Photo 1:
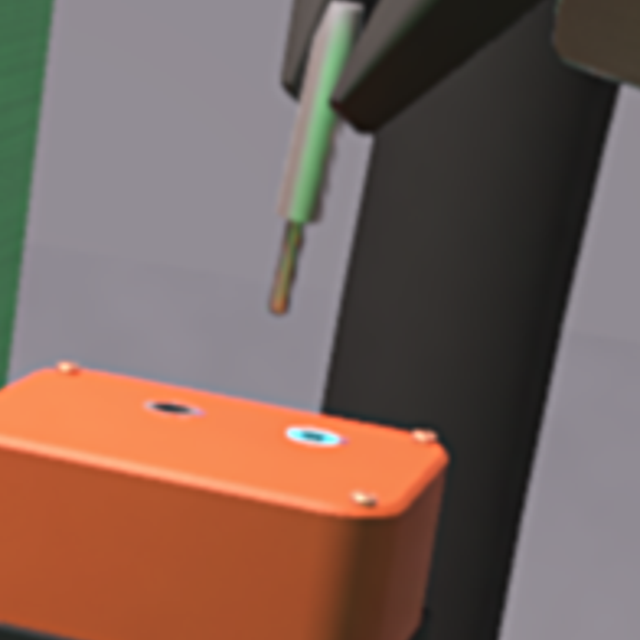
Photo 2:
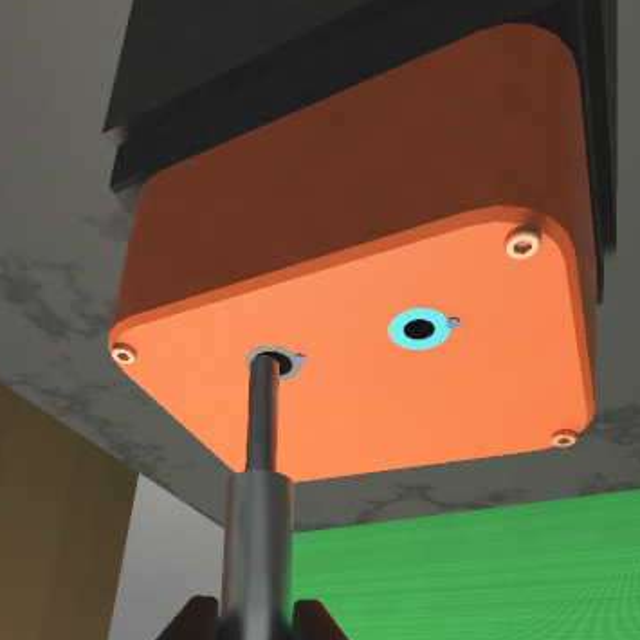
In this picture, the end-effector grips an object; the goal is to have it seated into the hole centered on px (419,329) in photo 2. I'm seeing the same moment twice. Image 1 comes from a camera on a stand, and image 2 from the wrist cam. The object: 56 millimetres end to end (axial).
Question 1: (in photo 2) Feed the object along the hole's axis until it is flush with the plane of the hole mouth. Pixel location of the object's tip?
x=279, y=260
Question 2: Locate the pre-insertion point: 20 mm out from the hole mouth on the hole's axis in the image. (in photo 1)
x=331, y=323
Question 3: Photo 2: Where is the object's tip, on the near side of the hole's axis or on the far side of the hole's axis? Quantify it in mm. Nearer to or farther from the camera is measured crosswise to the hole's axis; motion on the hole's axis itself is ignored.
near side, 12 mm
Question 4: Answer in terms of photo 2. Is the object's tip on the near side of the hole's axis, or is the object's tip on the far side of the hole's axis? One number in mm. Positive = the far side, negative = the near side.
-12
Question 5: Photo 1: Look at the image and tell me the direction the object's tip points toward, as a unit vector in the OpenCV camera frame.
[-0.17, 0.93, 0.33]
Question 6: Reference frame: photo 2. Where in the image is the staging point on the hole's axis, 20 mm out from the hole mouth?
x=409, y=446
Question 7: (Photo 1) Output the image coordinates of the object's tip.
x=277, y=312
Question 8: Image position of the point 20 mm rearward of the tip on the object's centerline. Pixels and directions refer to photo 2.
x=259, y=499
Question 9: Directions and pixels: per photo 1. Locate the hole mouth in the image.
x=313, y=436
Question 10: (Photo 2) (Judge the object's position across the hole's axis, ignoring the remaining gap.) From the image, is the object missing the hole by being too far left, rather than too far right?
Yes
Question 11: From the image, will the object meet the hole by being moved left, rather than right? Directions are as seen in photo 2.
No
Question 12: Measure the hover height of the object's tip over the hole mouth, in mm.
16 mm
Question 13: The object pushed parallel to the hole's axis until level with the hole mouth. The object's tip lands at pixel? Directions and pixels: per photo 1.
x=263, y=400
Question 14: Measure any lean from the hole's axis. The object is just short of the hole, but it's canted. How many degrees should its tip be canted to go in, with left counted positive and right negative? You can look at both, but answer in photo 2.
-5°
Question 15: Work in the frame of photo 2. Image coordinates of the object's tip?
x=264, y=362
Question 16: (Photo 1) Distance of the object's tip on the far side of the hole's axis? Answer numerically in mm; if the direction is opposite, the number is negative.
+22
